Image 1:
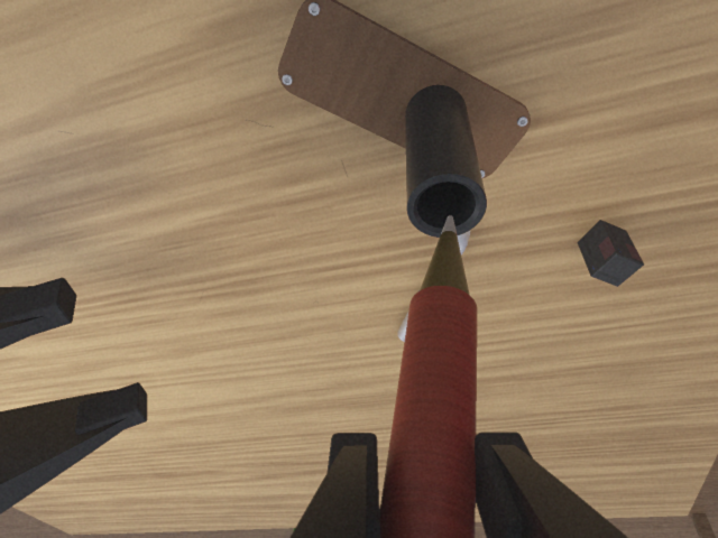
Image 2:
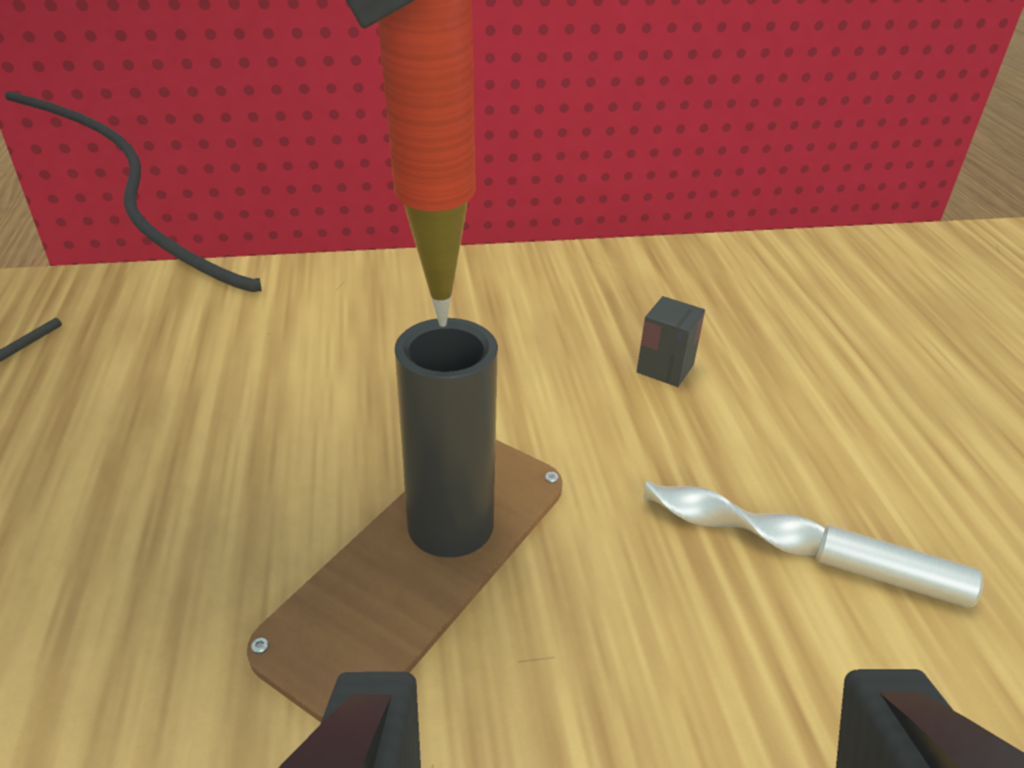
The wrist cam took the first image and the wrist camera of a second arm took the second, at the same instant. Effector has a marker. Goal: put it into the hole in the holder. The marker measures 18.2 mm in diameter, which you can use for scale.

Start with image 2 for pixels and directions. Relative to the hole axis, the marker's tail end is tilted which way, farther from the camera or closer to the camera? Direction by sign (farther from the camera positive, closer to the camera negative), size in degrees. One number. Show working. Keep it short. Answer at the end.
Leading end at [442, 324]
50 mm back along its center line: [432, 150]
If it were straight, that would be at [437, 137]
The difference has a component of 10.8 px closer to the camera
At about 1.8 px/mm, that's 10.8 / 1.8 = 6.0 mm
Its tail end leans asin(6.0 / 50) = 7° that way, so its leading end points farther from the camera
Answer: -7
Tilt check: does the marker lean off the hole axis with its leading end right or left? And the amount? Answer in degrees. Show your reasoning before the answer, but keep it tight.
Leading end at [442, 324]
50 mm back along its center line: [432, 150]
If it were straight, that would be at [437, 137]
The difference has a component of 5.1 px left
At about 4.58 px/mm, that's 5.1 / 4.58 = 1.1 mm
Its tail end leans asin(1.1 / 50) = 1° that way, so its leading end points right
Answer: 1 degree right
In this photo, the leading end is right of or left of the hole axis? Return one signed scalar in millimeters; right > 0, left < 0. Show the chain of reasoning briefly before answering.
Leading end at [442, 324], hole at [446, 345]
Gap along the axis ≈ 6.3 mm
Pushed straight in, it lands at [443, 343]
Its miss has a component of 2.9 px left
Scale that way ≈ 3.8 px/mm
Offset = 2.9 / 3.8 = 0.8 mm
Answer: -0.8
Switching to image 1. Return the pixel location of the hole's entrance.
[446, 208]
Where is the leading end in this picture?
[450, 217]
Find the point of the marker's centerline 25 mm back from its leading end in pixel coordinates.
[446, 269]
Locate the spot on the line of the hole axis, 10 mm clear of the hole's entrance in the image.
[448, 226]
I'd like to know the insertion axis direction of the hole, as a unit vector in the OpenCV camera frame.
[0.06, -0.70, 0.71]
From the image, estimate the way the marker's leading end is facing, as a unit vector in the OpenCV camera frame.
[0.18, -0.69, 0.70]
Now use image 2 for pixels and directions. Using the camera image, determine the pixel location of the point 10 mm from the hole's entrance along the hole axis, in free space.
[445, 313]
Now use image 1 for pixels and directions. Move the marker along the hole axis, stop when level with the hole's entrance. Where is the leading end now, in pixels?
[448, 206]
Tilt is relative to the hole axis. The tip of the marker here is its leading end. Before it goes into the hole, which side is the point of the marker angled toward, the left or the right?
It's angled toward the right.
